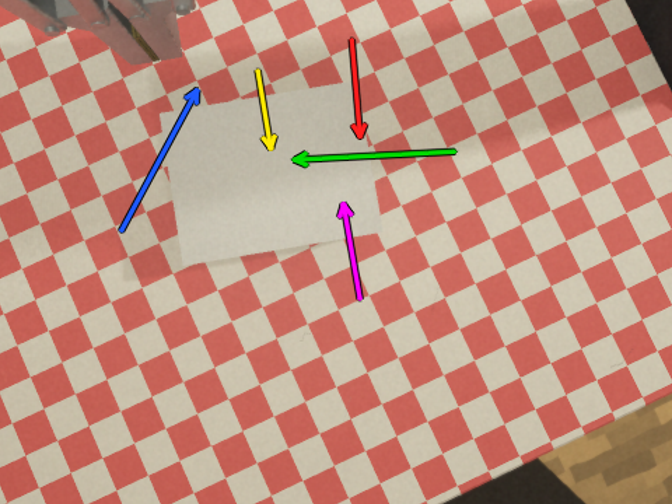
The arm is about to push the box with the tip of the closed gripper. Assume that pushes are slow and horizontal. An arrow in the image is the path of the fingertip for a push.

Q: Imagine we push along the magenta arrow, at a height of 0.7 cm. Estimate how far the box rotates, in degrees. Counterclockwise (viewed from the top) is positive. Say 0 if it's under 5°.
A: 20
